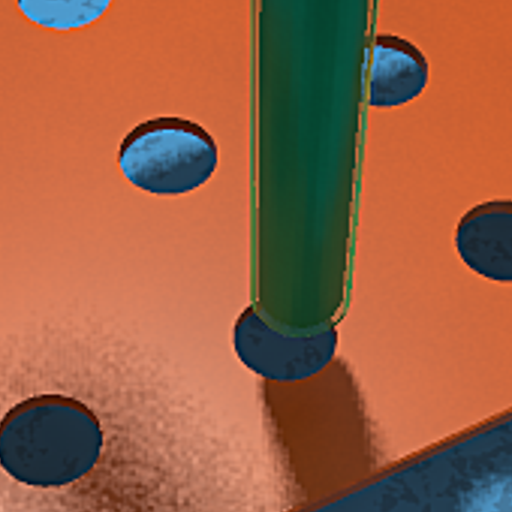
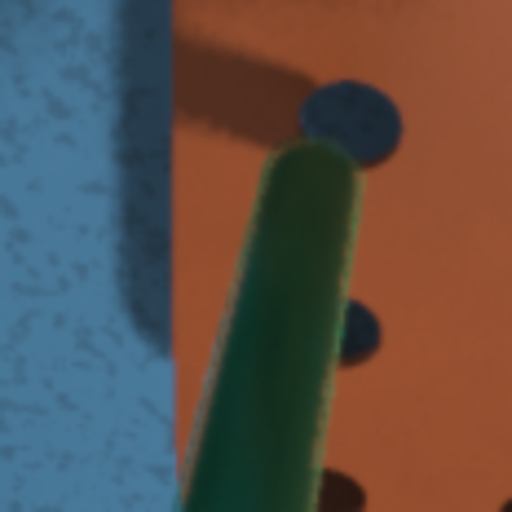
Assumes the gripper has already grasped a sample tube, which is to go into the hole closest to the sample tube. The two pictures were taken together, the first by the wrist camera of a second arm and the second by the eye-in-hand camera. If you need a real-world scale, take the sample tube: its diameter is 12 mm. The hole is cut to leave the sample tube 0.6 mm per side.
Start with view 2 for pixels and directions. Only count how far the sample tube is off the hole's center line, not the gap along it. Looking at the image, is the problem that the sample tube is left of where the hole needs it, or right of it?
It's left of it.
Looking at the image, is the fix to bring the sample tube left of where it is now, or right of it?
The fix is to bring it right.
